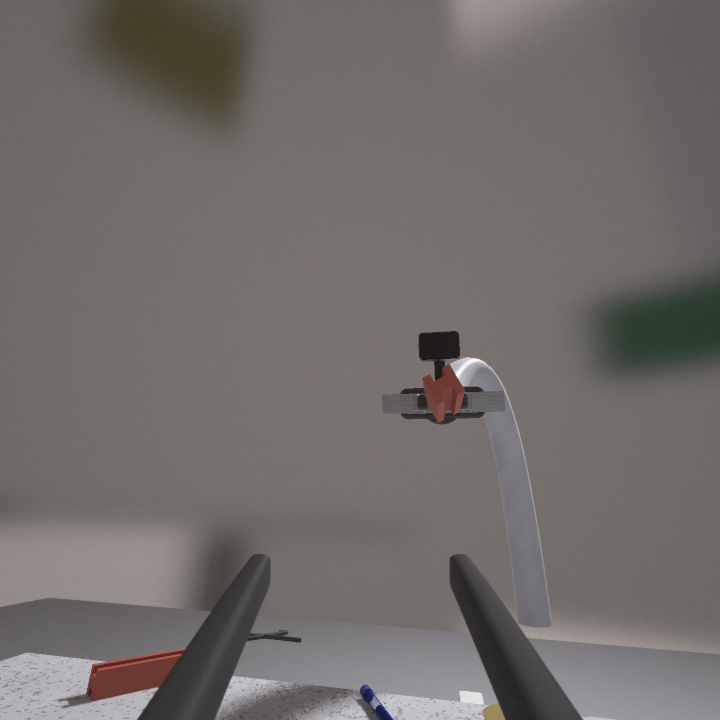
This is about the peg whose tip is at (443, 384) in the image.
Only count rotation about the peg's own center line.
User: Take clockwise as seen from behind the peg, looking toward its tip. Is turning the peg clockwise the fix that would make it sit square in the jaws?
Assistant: no
